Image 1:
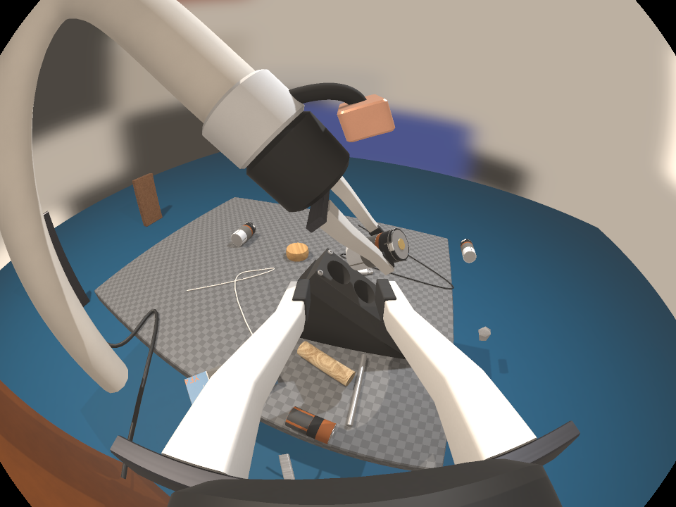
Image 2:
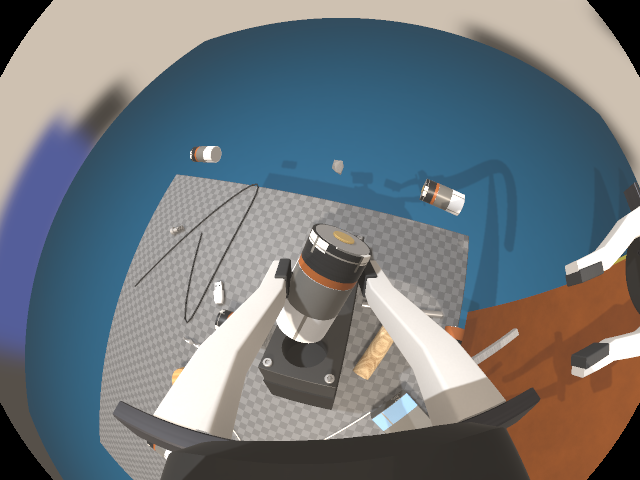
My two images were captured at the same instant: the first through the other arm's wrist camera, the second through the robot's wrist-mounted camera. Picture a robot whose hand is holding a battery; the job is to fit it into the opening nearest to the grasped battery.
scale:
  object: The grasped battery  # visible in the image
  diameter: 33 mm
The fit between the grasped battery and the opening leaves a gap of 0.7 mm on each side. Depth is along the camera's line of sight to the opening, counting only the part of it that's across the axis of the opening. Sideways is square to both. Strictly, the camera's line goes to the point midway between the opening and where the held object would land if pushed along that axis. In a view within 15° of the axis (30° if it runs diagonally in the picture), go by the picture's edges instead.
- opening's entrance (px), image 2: (305, 346)
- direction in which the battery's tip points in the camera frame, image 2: [-0.38, 0.86, 0.34]
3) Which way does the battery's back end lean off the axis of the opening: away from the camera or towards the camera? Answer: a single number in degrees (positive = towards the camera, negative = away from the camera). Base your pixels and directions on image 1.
14
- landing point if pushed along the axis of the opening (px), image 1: (339, 271)
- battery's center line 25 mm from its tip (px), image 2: (316, 293)
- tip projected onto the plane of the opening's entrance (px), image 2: (303, 345)
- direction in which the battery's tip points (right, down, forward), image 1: [-0.69, 0.19, 0.70]
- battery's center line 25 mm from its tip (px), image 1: (372, 251)
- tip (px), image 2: (301, 323)
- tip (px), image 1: (355, 256)
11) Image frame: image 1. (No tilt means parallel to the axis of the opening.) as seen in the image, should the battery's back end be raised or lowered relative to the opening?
it should be raised.
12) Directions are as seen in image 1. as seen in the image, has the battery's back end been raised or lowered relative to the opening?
it's been lowered.
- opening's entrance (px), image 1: (339, 272)
